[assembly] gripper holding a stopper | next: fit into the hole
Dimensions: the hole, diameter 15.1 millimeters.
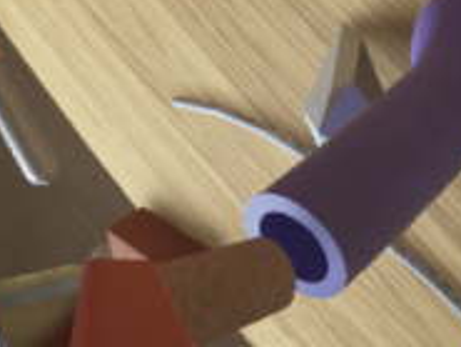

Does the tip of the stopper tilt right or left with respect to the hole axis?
Right

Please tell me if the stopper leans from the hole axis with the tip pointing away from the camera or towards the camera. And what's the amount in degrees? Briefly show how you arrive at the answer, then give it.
If it were straight, the stopper would be seen about 63° from end-on
It's seen about 55° from end-on
Its tail end leans 63 - 55 = 8° towards the camera, so its tip points away from the camera
So: Away, 8°

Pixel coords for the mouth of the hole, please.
[292, 248]

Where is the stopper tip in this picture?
[268, 273]

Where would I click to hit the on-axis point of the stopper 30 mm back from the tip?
[96, 331]

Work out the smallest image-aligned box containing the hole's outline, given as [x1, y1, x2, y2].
[259, 211, 328, 283]

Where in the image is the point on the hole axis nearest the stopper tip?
[264, 270]

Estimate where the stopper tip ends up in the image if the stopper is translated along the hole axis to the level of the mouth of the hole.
[296, 250]
